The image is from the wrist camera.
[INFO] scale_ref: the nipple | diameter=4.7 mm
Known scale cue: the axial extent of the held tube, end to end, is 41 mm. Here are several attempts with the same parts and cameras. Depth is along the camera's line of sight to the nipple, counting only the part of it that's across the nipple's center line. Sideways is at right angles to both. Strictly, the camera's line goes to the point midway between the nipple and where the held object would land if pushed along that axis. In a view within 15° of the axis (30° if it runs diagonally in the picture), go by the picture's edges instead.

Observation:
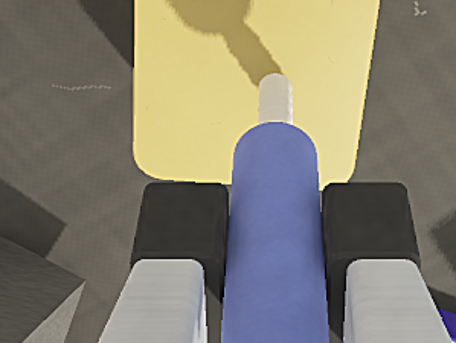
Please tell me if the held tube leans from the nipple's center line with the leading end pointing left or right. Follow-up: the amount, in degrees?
0 deg
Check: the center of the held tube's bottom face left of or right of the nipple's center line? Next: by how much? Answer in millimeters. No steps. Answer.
0 mm
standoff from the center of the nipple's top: 6 mm

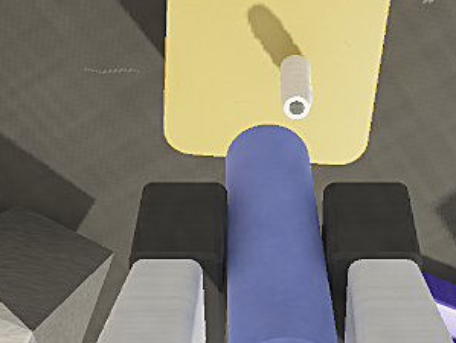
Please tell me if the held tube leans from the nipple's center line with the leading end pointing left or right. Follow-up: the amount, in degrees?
left, 3 deg
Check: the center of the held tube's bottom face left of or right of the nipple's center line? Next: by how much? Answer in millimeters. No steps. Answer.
left, 4 mm
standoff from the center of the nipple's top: 19 mm

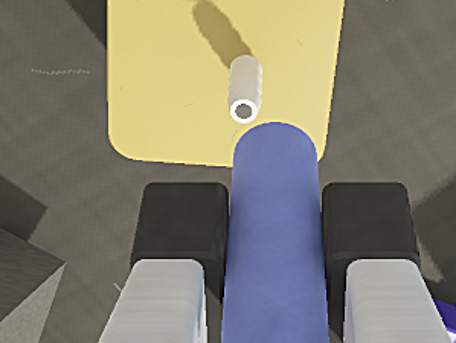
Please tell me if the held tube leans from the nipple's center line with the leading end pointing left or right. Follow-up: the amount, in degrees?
0 deg
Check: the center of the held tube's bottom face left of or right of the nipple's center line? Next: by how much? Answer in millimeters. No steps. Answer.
right, 4 mm
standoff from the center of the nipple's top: 11 mm

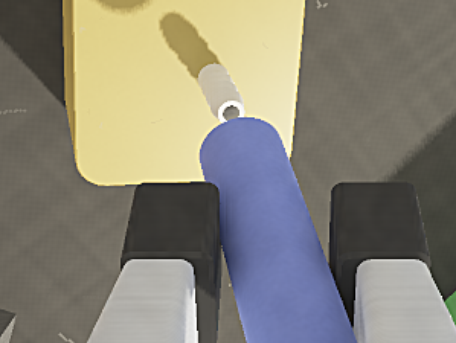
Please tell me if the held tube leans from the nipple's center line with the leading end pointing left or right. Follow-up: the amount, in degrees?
right, 5 deg
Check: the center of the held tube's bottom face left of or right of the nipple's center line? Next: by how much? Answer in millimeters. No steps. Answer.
left, 1 mm
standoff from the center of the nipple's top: 11 mm
